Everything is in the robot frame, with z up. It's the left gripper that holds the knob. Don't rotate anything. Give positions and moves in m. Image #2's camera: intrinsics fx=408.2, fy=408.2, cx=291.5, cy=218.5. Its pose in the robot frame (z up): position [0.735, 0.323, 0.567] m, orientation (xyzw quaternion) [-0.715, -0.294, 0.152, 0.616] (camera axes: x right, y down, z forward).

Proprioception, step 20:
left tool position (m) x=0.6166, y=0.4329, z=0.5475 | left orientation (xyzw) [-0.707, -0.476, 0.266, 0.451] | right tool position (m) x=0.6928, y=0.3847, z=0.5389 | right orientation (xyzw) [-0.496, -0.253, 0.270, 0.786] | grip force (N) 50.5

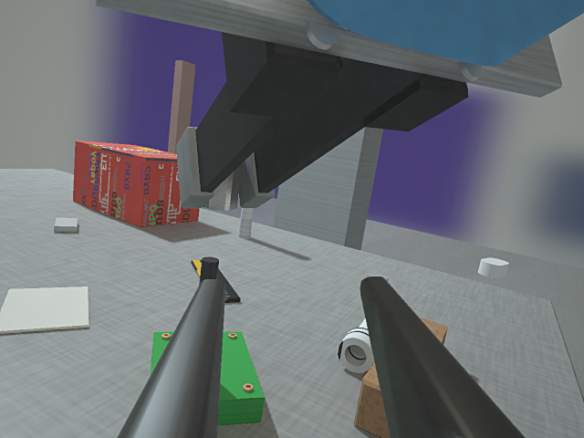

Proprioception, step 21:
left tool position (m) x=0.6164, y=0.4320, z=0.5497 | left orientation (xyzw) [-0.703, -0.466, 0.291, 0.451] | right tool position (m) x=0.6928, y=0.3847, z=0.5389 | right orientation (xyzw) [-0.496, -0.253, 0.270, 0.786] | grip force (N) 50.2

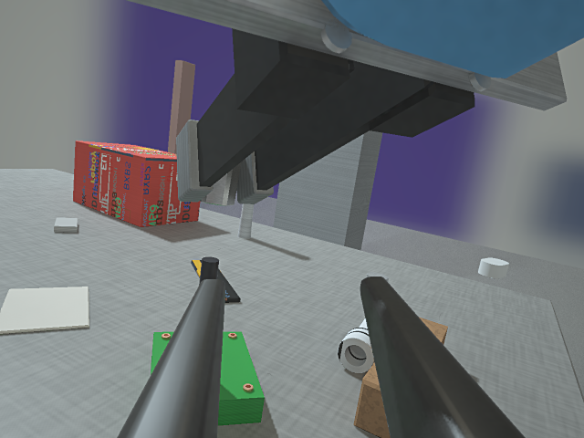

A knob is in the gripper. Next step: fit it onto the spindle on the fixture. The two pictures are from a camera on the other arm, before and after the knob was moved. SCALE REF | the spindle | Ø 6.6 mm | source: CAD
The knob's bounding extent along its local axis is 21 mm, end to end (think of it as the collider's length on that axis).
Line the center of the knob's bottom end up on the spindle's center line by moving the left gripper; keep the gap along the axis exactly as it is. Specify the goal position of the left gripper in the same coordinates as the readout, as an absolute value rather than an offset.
x=0.6225, y=0.4278, z=0.5497
